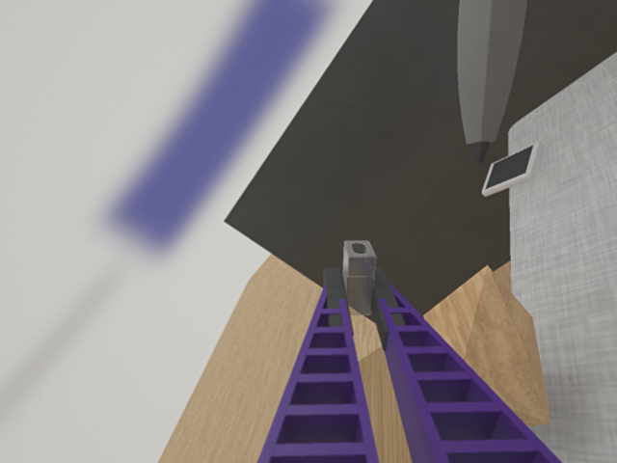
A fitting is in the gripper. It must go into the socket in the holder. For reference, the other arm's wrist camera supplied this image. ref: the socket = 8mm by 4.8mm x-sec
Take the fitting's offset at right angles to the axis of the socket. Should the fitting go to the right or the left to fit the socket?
It should go to the left.
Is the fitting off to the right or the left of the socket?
It's off to the right.
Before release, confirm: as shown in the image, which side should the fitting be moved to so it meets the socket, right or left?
Left
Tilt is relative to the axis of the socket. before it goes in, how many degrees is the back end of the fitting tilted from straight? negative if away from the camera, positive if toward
-13°
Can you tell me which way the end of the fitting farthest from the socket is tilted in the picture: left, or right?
Left
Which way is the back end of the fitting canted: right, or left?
It's canted left.
